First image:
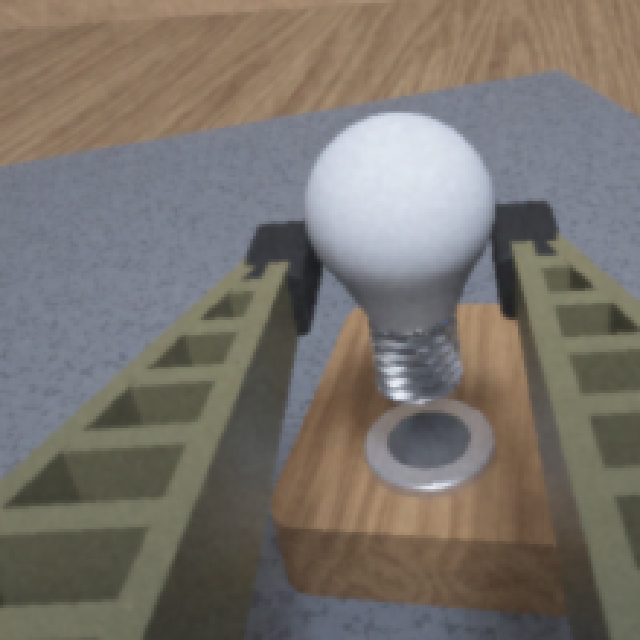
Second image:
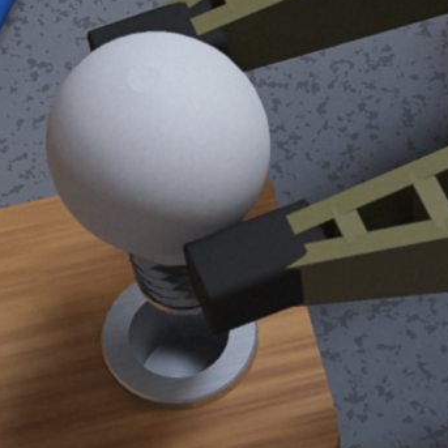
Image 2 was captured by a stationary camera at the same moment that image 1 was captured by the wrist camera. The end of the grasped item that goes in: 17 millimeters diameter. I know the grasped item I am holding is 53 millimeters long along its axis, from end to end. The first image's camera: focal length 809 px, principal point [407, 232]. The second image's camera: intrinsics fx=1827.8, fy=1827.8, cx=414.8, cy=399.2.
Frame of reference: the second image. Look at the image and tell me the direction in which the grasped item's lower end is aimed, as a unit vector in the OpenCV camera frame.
[0.00, 0.45, 0.89]
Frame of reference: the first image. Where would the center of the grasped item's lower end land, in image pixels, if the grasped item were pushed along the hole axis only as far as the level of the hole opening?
[427, 450]
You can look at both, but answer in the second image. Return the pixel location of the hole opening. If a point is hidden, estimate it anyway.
[179, 332]
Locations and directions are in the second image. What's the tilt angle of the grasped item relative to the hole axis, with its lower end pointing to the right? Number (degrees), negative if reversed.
0.0
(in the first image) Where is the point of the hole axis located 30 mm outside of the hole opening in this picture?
[415, 318]
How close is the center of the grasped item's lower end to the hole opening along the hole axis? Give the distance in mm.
18.1 mm
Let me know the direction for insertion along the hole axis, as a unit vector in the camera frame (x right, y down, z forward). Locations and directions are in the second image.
[0.00, 0.45, 0.89]
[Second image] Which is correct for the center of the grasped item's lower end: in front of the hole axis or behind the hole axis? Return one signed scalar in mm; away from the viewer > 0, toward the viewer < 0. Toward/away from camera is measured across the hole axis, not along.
0.3
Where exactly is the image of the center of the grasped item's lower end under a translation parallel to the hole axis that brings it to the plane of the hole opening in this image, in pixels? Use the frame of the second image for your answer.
[197, 326]
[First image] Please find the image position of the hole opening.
[428, 438]
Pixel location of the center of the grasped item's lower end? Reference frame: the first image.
[419, 379]
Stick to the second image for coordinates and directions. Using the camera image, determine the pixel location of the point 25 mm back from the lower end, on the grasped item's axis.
[168, 190]
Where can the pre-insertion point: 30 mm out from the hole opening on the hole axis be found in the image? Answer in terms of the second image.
[157, 241]
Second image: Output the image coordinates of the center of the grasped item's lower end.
[186, 273]
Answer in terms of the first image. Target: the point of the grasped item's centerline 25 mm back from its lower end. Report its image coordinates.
[406, 268]
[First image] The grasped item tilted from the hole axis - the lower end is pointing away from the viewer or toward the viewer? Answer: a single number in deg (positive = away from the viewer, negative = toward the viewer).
0.0
